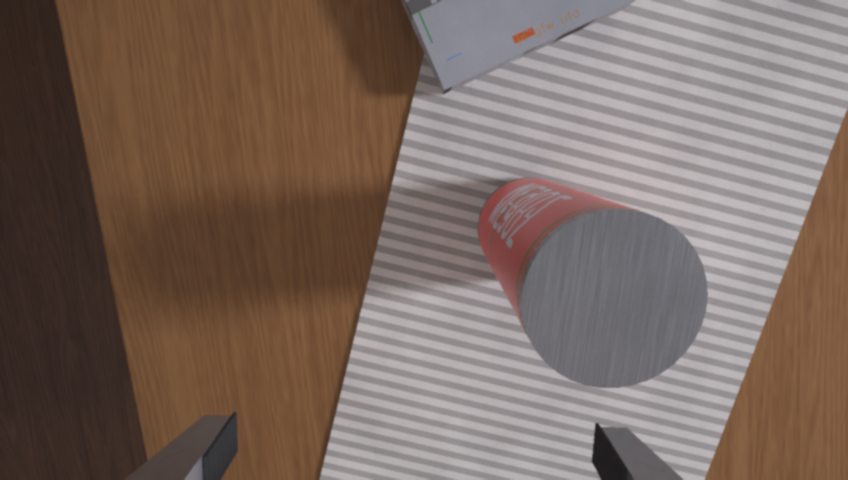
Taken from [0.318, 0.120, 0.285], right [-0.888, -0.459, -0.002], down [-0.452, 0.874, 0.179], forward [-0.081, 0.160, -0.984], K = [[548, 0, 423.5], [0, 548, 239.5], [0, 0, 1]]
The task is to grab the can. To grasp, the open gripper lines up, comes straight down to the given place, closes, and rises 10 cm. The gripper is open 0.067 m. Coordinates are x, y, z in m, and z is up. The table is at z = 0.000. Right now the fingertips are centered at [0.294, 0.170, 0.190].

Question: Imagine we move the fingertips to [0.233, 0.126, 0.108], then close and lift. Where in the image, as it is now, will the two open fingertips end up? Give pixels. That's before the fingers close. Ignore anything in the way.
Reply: [541, 270] and [743, 277]

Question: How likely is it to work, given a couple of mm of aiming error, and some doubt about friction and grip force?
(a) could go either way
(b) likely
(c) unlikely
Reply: c

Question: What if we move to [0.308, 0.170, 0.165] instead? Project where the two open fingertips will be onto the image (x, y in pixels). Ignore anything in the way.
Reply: [216, 350] and [505, 359]

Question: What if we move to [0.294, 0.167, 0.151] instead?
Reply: [292, 344] and [552, 352]

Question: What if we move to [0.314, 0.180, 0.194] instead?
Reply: [103, 440] and [473, 451]
